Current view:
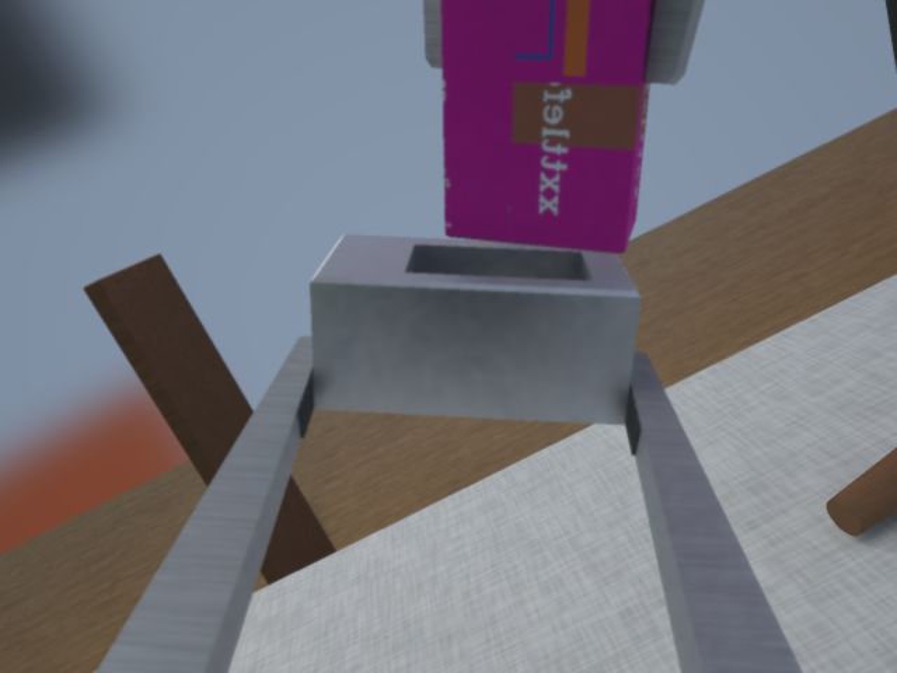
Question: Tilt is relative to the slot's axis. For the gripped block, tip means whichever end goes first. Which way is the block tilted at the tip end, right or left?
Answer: Right
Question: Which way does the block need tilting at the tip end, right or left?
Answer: Left
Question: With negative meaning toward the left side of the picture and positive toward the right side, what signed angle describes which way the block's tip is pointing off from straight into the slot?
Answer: +2°
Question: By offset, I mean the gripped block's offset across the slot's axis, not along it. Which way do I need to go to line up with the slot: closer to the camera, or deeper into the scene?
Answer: Closer to the camera.
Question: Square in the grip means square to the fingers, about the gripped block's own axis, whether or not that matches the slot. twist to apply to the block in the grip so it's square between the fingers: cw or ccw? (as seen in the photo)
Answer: cw
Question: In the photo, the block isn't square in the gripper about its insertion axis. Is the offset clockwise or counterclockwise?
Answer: Counterclockwise
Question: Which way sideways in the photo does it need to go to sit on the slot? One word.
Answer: left
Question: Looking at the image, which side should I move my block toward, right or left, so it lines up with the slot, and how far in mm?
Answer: Left, 9.0 mm
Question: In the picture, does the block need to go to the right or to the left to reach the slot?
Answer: It needs to go to the left.
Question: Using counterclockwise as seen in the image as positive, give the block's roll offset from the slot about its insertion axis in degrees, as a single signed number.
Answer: -16
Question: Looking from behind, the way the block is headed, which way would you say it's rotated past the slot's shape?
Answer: Clockwise.
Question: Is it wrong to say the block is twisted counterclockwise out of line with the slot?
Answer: Yes
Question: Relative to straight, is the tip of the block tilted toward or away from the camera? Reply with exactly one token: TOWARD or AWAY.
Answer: AWAY
